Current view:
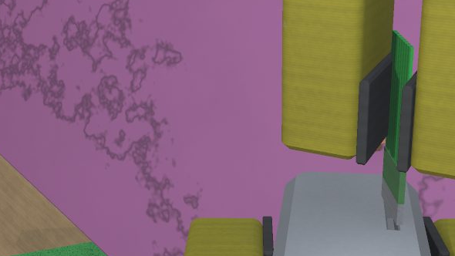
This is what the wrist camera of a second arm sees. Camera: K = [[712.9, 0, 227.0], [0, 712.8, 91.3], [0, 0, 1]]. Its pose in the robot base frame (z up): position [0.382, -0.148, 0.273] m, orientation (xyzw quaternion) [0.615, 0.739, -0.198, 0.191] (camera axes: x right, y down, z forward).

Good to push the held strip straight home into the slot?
No. Turn the held strip 11° clockwise, as seen from its tail end. Then push it straight in.

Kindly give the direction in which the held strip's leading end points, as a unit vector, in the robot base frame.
[0.94, -0.01, -0.35]

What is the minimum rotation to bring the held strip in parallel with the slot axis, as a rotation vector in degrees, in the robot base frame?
[0, -1, 1]

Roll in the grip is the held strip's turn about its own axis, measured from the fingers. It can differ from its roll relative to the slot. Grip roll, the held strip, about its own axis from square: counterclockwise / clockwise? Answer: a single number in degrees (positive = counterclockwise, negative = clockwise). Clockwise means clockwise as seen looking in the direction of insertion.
29

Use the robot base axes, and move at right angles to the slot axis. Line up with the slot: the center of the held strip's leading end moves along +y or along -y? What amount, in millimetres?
+y, 0.1 mm

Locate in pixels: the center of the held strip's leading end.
(391, 209)

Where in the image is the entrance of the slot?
(391, 213)

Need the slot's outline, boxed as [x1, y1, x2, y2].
[384, 198, 398, 229]

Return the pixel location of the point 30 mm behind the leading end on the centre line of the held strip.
(402, 47)

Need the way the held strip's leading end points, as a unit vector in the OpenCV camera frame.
[0.02, 0.94, 0.33]

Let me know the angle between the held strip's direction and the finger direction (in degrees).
0°

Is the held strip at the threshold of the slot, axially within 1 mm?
Yes

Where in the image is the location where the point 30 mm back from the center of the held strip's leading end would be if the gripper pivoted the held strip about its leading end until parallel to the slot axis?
(400, 46)

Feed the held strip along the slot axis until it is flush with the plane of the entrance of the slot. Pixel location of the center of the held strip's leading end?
(391, 213)

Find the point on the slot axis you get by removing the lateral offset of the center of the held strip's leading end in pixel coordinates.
(391, 209)
